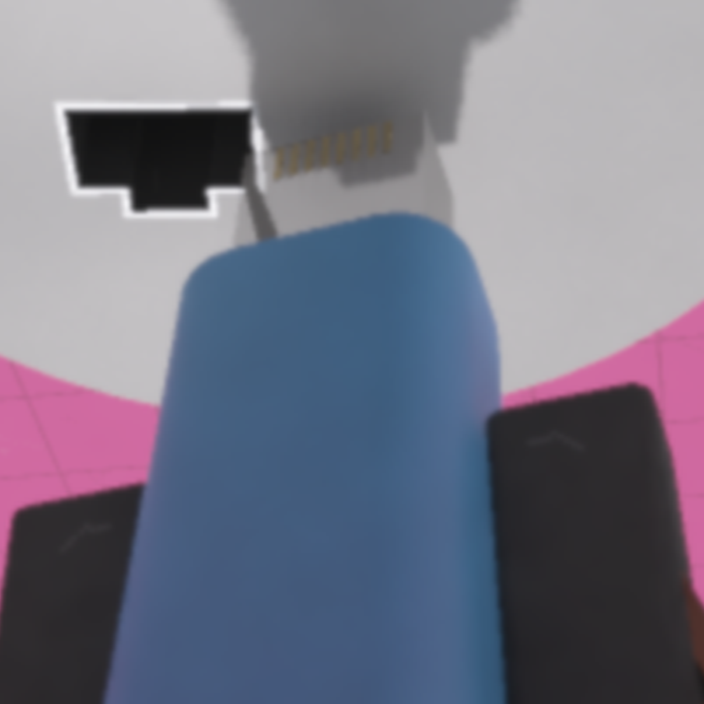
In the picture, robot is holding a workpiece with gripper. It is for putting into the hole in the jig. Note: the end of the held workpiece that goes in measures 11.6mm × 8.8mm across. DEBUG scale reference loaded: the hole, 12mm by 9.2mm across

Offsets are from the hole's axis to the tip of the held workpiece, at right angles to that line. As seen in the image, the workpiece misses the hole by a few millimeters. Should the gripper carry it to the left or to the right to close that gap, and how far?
To the left, 12.1 mm
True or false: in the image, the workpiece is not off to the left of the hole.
True
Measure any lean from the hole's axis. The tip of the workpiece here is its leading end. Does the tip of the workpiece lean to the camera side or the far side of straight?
It leans to the far side, by 9°.
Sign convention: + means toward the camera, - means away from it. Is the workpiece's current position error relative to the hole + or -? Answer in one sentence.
The error is +.
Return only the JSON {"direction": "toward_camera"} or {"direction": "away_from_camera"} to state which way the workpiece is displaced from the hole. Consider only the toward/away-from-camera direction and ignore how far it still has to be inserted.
{"direction": "toward_camera"}
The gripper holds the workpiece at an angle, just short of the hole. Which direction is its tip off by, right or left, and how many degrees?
Right, 2 degrees
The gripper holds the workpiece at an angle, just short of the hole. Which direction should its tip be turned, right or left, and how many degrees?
Left, 2 degrees
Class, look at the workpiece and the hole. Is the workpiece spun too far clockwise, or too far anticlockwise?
anticlockwise
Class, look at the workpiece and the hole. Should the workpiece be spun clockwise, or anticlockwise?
clockwise
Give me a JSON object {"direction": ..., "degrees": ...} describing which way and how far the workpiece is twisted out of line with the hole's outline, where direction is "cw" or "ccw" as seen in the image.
{"direction": "ccw", "degrees": 16}
